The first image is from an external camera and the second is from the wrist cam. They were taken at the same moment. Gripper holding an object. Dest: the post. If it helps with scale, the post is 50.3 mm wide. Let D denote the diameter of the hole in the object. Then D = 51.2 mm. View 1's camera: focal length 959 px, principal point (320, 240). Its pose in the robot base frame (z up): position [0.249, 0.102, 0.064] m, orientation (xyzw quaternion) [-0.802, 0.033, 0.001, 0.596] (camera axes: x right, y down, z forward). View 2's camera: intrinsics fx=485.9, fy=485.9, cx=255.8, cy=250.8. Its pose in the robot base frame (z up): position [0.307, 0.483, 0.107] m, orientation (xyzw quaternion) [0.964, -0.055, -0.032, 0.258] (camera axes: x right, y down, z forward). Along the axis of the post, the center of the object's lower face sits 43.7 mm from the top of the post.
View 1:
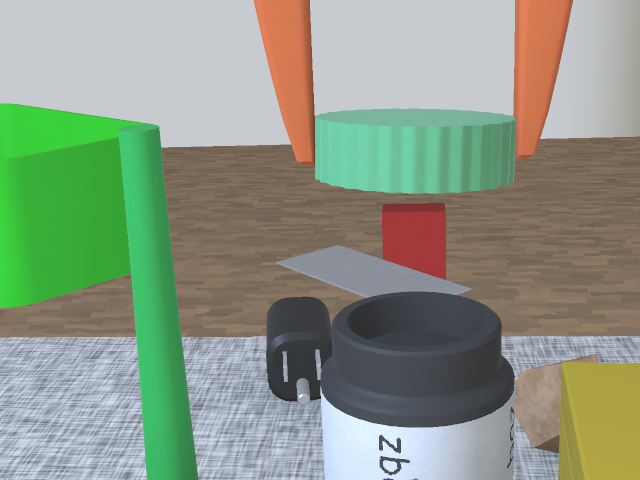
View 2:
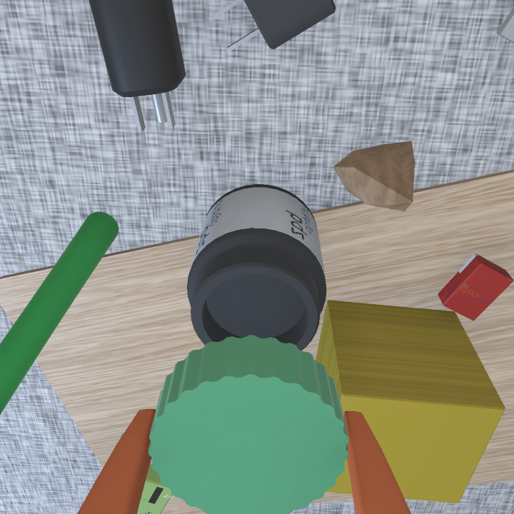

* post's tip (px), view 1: (415, 319)
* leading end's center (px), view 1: (413, 177)
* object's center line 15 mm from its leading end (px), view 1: (414, 123)
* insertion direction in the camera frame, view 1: [0.04, 0.96, 0.29]
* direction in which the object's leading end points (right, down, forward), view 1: [0.00, 0.98, 0.22]
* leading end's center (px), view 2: (249, 409)
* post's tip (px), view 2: (254, 318)
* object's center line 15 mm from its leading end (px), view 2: (248, 448)
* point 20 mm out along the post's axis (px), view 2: (252, 354)
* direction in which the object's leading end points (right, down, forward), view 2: [0.00, -0.43, 0.90]
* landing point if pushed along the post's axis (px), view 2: (254, 321)
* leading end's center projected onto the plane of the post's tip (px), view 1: (415, 320)
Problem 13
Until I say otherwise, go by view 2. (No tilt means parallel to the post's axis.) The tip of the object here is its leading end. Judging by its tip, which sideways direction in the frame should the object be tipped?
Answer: Right
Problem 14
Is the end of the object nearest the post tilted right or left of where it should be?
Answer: left
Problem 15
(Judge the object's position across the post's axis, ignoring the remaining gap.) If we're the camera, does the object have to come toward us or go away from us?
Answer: toward us
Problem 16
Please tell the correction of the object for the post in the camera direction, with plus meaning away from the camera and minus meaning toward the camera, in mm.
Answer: -1.3 mm
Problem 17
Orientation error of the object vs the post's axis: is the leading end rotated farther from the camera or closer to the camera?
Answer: farther
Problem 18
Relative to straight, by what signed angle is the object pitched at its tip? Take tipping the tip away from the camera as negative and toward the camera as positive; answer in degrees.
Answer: -5°
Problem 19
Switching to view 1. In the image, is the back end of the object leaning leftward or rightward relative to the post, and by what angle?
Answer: Rightward, 2°
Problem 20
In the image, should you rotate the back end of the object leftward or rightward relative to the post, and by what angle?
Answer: Leftward, 2°
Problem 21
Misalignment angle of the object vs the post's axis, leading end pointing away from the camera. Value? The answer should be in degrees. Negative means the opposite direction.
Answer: -5
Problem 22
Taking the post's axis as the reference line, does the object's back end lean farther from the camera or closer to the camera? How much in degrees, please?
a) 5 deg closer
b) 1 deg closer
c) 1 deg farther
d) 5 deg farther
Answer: d
